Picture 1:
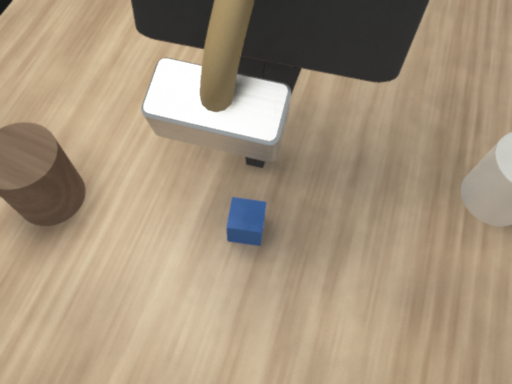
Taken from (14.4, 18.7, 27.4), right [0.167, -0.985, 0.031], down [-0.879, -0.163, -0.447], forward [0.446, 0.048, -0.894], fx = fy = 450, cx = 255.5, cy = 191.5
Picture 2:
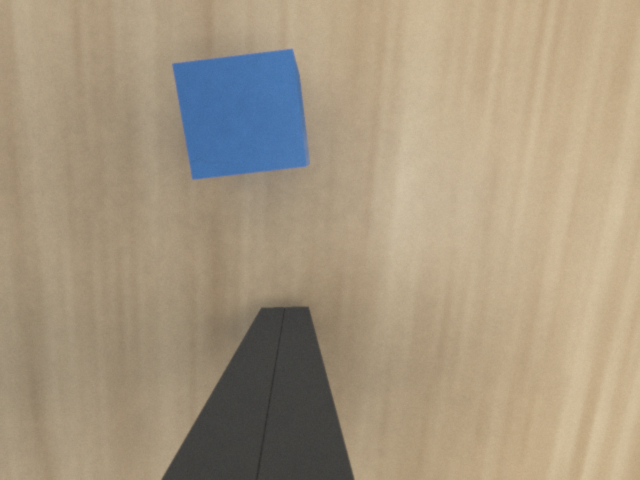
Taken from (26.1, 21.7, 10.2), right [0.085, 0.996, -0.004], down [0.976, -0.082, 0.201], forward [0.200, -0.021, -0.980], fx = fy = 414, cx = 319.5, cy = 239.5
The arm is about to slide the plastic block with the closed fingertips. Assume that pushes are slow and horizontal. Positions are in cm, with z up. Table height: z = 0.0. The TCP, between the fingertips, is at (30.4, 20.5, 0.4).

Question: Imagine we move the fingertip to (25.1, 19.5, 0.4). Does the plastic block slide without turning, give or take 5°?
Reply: No

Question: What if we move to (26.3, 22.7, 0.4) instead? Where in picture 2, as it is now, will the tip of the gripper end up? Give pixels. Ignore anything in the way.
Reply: (363, 160)
